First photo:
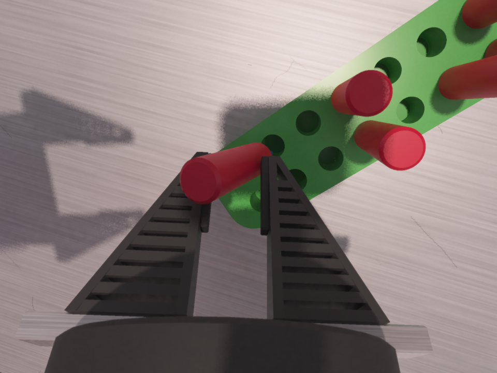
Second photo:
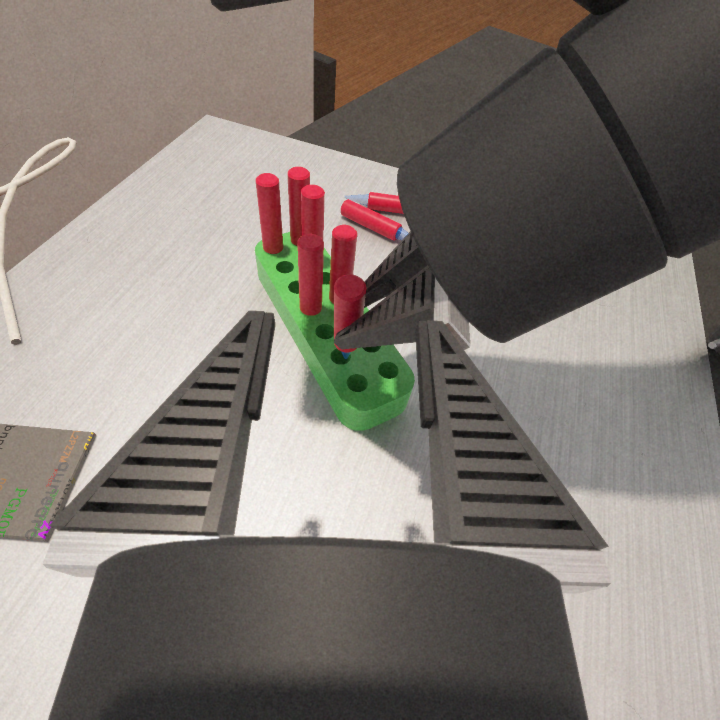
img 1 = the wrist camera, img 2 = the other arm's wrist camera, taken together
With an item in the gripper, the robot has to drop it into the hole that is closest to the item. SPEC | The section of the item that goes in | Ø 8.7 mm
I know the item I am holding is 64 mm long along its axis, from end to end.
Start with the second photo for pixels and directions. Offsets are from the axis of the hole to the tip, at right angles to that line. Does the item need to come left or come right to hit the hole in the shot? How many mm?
Left, 2.7 mm
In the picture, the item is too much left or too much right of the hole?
Too much right
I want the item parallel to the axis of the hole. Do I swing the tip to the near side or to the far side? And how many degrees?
11.6 degrees to the near side
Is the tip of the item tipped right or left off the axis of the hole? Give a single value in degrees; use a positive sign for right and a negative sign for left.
1.2
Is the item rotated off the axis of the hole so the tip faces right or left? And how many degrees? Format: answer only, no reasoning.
1.2 degrees right
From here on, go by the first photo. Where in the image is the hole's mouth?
(272, 146)
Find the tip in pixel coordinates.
(271, 152)
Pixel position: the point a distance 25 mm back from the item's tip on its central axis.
(251, 160)
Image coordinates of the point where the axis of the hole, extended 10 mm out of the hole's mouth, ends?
(270, 149)
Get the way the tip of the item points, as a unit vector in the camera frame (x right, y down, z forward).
[0.35, -0.21, 0.91]
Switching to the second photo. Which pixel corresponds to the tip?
(345, 357)
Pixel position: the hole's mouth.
(340, 356)
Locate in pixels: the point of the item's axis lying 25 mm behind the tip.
(347, 334)
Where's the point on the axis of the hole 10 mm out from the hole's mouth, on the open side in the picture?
(341, 344)
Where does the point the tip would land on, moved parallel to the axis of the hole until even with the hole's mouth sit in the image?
(345, 357)
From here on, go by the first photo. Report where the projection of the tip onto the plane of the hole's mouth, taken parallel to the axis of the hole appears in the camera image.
(271, 152)
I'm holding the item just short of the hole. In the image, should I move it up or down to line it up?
up
